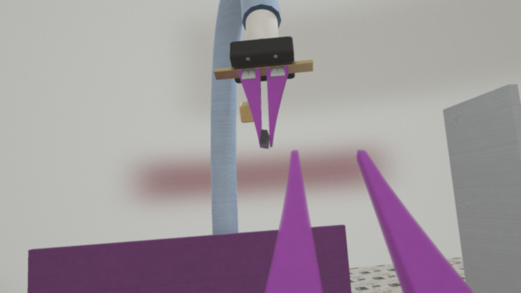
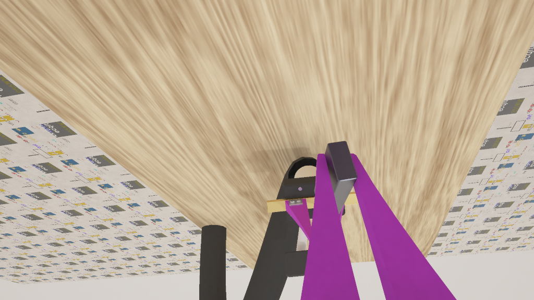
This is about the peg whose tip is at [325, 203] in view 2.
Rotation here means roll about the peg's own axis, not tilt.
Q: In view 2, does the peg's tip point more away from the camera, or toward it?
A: Away

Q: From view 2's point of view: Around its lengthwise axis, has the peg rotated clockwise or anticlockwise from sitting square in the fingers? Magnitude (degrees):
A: Anticlockwise, 9 degrees

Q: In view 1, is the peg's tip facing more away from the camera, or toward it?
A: Toward
